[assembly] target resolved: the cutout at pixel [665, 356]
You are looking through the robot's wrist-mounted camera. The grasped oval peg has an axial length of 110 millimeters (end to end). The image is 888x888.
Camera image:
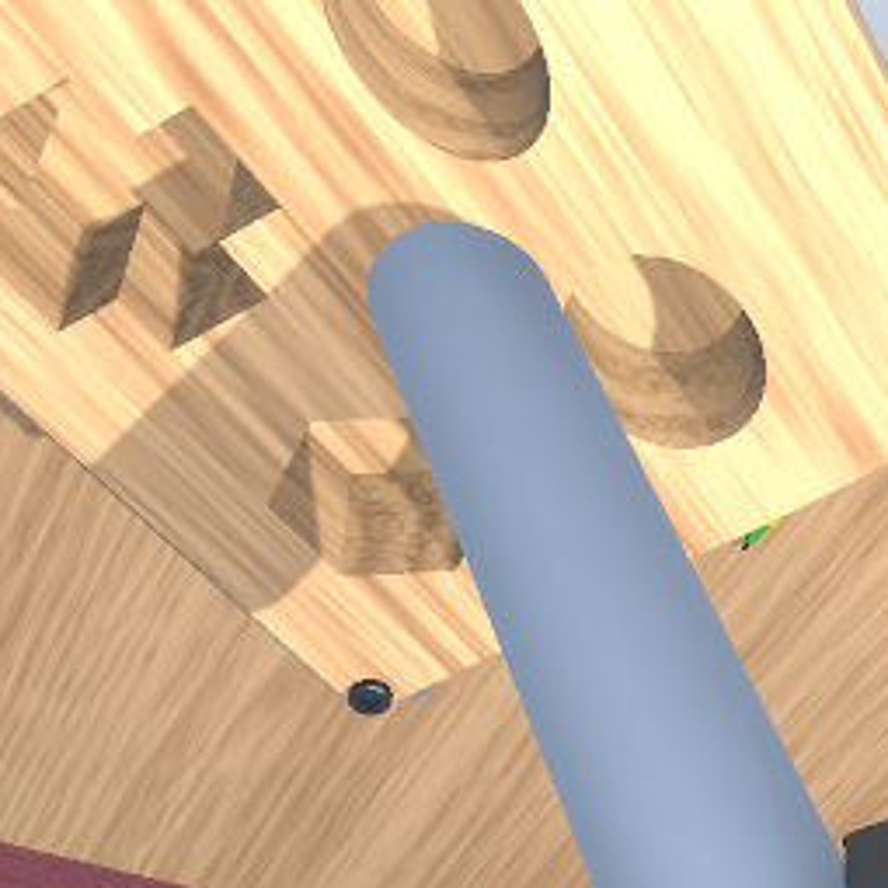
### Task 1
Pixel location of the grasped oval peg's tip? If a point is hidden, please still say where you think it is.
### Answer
(466, 310)
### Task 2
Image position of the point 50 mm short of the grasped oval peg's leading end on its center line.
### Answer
(588, 582)
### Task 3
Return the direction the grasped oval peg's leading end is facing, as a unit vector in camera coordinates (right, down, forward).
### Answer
[-0.41, -0.70, 0.59]
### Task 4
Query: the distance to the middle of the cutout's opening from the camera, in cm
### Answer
23.2 cm
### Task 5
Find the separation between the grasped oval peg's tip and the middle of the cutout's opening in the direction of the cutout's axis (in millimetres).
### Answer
6.8 mm
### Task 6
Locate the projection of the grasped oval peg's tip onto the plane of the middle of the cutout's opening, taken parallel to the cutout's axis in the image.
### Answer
(467, 282)
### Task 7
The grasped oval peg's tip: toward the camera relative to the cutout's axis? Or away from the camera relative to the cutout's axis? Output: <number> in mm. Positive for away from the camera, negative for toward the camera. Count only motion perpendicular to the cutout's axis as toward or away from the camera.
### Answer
-13.0
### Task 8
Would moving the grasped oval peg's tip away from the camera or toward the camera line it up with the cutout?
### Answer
away
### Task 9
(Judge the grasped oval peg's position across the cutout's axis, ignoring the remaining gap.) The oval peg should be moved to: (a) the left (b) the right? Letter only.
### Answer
b
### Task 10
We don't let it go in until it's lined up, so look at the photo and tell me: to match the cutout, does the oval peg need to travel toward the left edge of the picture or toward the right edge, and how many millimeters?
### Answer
Toward the right edge, 25.7 mm
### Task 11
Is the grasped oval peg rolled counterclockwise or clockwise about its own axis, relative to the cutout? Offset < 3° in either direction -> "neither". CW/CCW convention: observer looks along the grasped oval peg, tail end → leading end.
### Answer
neither
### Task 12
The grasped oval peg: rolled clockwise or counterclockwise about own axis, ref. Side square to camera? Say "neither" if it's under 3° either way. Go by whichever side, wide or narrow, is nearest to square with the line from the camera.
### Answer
counterclockwise
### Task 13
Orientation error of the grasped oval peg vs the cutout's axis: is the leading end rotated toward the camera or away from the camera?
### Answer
toward
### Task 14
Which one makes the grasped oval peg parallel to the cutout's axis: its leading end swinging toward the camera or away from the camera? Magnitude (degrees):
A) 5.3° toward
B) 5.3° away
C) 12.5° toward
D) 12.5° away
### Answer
B
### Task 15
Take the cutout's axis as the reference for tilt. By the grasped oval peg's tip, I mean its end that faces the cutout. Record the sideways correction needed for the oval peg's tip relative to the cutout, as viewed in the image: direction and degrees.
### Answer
Right, 15.3°
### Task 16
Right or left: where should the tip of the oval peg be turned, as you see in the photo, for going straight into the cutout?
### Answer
right
